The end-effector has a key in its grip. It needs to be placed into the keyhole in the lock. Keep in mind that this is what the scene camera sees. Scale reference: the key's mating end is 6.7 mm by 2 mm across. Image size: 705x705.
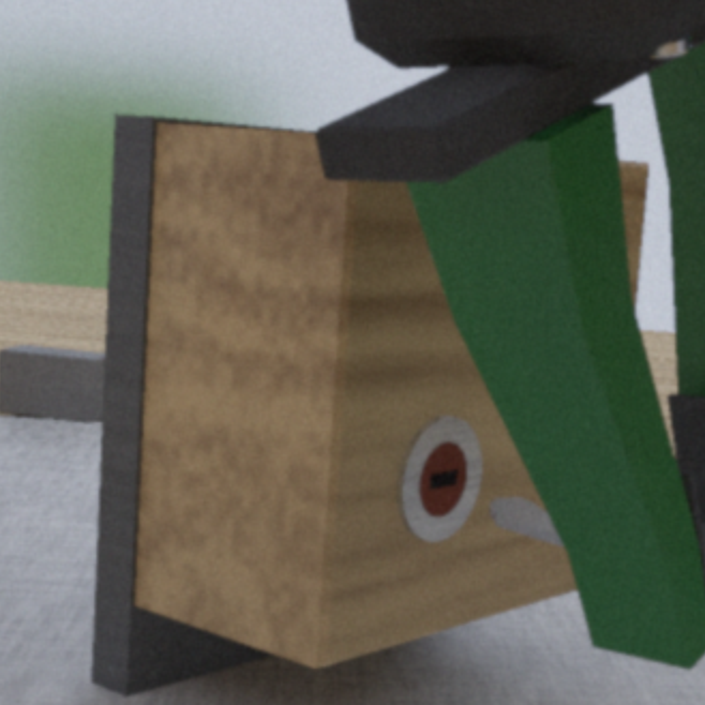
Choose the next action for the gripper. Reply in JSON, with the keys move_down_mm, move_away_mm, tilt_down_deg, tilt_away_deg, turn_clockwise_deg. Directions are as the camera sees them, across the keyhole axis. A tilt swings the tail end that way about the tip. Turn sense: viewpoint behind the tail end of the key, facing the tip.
{"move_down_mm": -2.4, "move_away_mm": -0.7, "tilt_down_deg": -3, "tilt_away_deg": -2, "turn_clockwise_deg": 21}
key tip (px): (493, 506)
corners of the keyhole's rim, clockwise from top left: (430, 473), (458, 469), (456, 485), (428, 490)
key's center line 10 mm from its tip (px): (545, 522)
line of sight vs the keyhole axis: 53 deg
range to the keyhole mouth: 25.5 cm
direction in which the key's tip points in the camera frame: [-0.78, -0.21, 0.59]
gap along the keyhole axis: 10 mm
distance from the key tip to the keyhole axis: 2 mm
